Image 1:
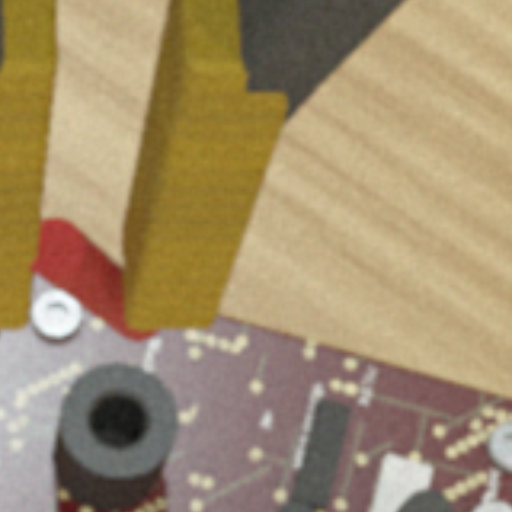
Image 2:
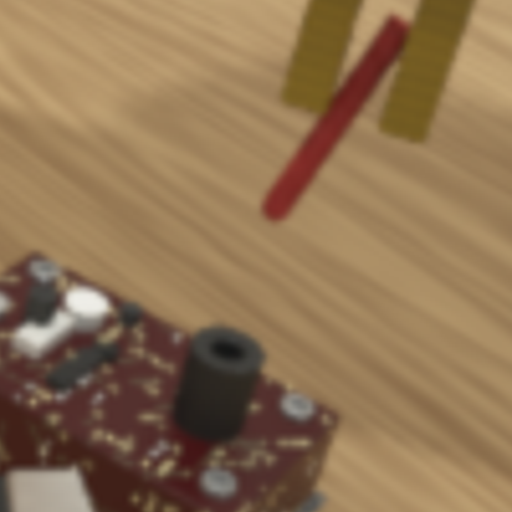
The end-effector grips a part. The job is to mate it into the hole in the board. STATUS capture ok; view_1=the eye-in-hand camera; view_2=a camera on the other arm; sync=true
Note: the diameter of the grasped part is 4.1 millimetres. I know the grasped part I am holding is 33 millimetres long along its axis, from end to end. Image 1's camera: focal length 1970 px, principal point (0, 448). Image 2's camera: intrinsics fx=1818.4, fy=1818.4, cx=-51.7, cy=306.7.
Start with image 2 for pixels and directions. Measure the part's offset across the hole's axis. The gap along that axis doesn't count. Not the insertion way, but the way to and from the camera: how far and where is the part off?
1.2 mm too close to the camera

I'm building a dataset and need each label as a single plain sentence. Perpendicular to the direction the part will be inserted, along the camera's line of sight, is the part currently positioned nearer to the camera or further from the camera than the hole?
It is positioned nearer to the camera.

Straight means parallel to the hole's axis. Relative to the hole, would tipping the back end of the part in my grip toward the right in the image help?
No

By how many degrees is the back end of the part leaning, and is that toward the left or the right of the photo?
16.5°, toward the right.

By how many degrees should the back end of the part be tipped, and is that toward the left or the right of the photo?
16.5°, toward the left.

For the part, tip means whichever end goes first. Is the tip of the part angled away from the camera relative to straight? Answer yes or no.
no

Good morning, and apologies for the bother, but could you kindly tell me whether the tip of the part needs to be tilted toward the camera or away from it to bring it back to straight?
Away
